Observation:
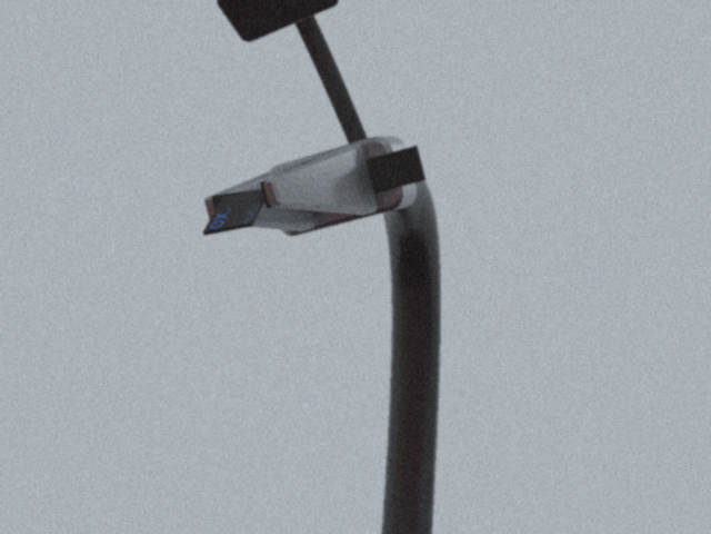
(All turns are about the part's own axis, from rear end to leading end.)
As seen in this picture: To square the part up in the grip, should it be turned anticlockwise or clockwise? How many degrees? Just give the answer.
anticlockwise, 4.2°

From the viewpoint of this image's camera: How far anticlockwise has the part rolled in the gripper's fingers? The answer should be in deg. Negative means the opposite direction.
-4.2

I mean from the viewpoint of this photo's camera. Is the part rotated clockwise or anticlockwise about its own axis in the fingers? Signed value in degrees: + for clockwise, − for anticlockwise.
4.2
